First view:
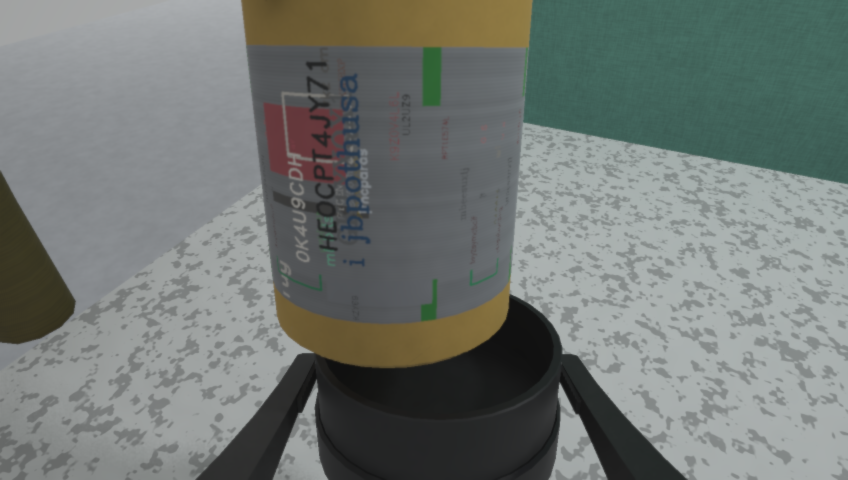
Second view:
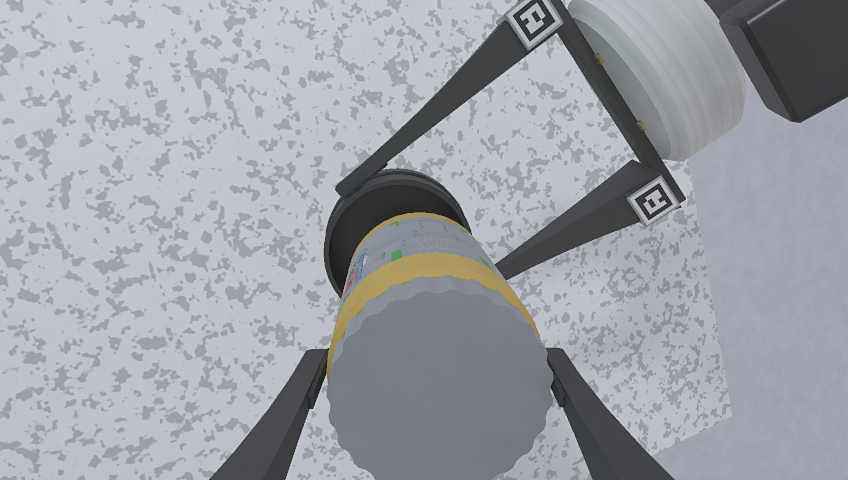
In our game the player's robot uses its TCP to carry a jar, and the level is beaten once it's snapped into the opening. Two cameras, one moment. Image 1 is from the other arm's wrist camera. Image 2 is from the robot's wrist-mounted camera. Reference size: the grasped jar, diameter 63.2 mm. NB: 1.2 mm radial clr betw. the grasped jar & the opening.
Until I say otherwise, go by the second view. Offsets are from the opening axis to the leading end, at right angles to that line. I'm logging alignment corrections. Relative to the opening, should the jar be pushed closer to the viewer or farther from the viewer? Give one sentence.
It should be pushed closer to the viewer.
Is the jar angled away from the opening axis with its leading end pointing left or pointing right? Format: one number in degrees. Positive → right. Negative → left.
0.8
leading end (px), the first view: (394, 304)
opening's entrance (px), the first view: (437, 334)
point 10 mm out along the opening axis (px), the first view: (437, 303)
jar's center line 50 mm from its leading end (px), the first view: (391, 123)
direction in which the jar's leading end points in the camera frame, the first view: [-0.01, 0.93, 0.36]
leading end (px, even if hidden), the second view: (418, 280)
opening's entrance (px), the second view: (399, 254)
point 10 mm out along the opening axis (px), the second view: (400, 260)
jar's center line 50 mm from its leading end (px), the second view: (427, 325)
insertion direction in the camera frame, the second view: [-0.09, -0.23, 0.97]
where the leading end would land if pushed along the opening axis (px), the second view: (417, 273)
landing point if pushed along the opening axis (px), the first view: (395, 334)
